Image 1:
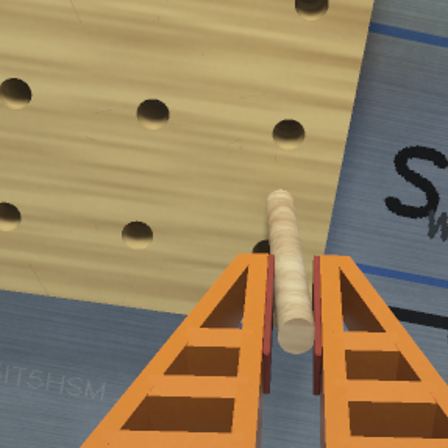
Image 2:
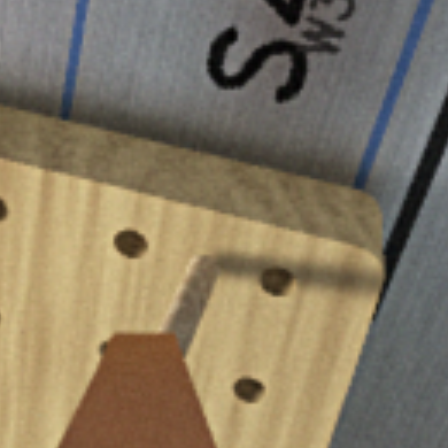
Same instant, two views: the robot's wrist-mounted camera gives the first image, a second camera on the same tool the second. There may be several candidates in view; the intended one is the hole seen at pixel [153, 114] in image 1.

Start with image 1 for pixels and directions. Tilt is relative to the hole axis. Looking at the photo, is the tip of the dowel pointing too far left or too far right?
It's pointing too far left.

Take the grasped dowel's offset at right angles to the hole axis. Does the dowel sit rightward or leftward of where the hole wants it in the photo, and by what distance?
Rightward, 25.9 mm

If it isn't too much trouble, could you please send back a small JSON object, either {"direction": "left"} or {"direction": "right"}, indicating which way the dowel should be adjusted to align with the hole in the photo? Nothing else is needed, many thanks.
{"direction": "left"}

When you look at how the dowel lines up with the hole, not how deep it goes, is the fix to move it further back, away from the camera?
No

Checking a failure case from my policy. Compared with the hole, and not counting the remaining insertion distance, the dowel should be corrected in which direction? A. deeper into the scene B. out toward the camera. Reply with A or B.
B

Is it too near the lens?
No

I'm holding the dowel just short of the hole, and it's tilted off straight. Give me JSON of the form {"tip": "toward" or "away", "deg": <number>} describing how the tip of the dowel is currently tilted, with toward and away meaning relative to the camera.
{"tip": "away", "deg": 6}

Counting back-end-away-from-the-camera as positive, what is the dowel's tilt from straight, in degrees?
-6 degrees

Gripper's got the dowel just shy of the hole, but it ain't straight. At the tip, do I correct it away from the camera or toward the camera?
Toward
